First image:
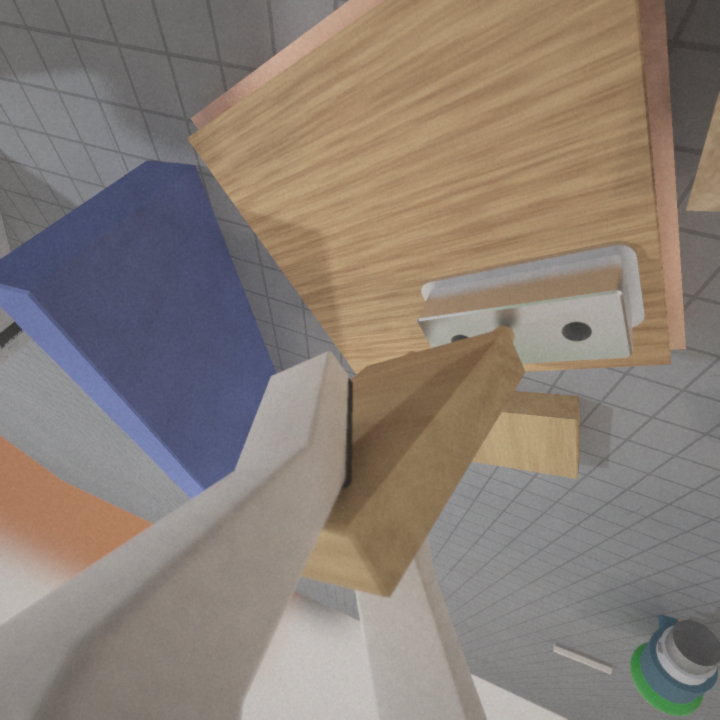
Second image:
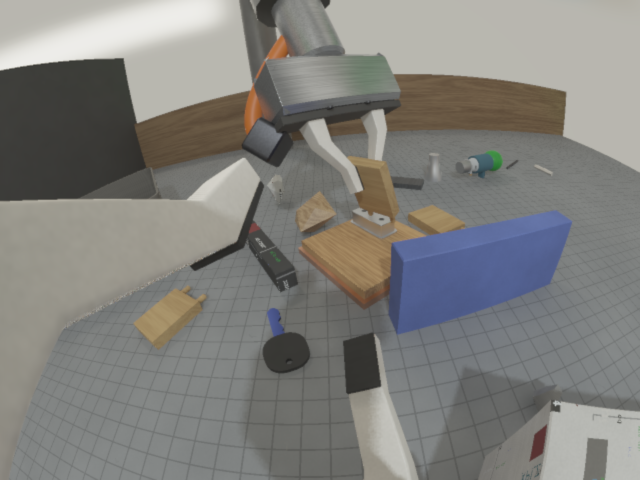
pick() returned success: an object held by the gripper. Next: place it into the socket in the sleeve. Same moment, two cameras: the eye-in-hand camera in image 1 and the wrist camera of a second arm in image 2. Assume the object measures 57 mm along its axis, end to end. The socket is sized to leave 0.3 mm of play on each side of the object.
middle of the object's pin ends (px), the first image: [455, 347]
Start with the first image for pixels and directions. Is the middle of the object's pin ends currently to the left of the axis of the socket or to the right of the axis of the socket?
left
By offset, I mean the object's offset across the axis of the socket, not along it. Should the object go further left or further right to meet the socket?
right
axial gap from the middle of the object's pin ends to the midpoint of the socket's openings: 1.6 mm
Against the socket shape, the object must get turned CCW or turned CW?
CW
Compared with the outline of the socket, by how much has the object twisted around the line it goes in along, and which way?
Anticlockwise, 11°.
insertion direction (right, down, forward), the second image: [0.12, 0.84, 0.52]
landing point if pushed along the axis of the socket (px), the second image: [382, 219]
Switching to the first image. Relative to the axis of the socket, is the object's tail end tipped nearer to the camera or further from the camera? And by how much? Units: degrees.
nearer, 16 deg
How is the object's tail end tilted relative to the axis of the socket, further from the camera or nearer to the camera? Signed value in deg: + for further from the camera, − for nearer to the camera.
-16
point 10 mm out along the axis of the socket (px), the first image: [506, 374]
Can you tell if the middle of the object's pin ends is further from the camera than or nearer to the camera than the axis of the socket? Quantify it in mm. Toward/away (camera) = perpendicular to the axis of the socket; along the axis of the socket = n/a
further, 5.4 mm
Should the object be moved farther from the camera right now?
No
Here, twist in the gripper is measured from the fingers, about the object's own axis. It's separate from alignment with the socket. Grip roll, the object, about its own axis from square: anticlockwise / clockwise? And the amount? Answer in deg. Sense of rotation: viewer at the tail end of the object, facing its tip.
anticlockwise, 12 deg
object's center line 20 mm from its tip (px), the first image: [412, 394]
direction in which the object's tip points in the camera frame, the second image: [0.37, 0.64, 0.67]
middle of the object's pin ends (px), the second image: [382, 218]
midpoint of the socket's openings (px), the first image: [514, 337]
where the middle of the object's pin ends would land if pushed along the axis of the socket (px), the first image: [457, 342]
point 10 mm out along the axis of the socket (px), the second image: [372, 204]
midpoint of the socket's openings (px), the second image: [372, 214]
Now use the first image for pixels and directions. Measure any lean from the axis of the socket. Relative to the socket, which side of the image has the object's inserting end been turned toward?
Right
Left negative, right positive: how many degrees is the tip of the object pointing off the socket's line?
12°
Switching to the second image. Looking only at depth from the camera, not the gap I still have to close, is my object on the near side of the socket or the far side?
It's on the near side.
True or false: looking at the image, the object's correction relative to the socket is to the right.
False
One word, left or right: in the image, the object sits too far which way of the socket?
right
